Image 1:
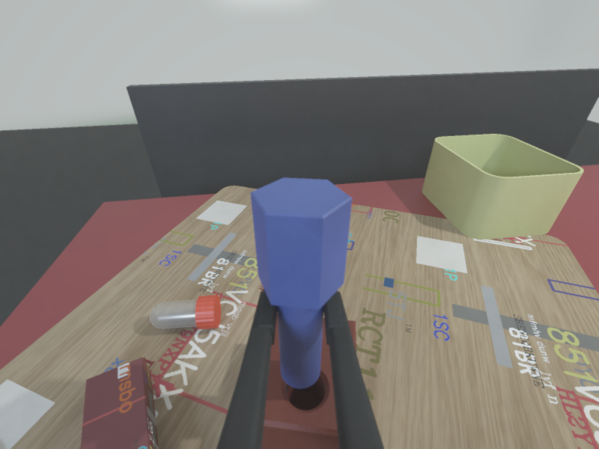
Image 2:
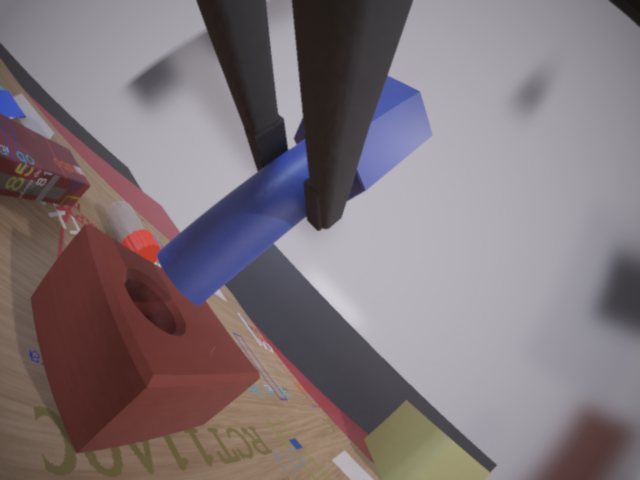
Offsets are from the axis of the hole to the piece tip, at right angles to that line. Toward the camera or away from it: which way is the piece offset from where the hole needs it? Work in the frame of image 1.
Away

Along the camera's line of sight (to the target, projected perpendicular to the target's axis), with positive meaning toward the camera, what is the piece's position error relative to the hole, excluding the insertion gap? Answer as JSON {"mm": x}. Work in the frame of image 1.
{"mm": -5}

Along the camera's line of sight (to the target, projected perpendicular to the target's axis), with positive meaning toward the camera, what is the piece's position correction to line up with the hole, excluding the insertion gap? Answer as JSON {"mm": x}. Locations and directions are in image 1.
{"mm": 5}

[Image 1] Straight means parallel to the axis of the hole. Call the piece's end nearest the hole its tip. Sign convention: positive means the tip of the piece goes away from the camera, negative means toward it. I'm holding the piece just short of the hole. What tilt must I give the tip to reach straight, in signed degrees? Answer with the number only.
4

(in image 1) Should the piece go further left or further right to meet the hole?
right
